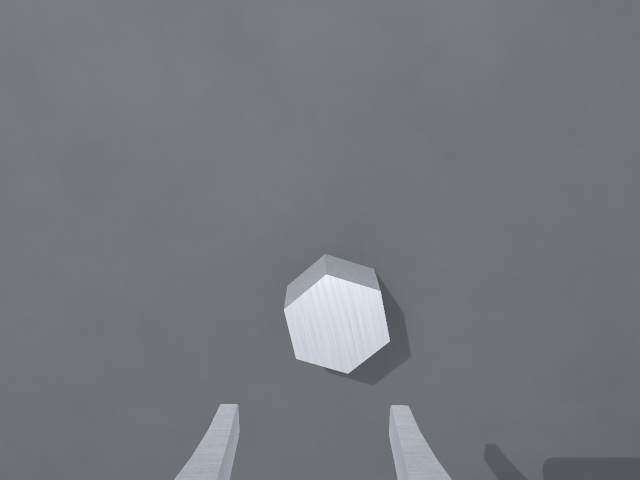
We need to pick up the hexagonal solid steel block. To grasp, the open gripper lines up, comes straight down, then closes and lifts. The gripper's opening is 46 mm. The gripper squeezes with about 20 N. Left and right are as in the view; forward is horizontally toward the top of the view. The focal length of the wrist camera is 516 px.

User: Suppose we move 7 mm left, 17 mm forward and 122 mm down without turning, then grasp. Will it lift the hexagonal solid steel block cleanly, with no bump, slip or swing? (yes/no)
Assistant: no
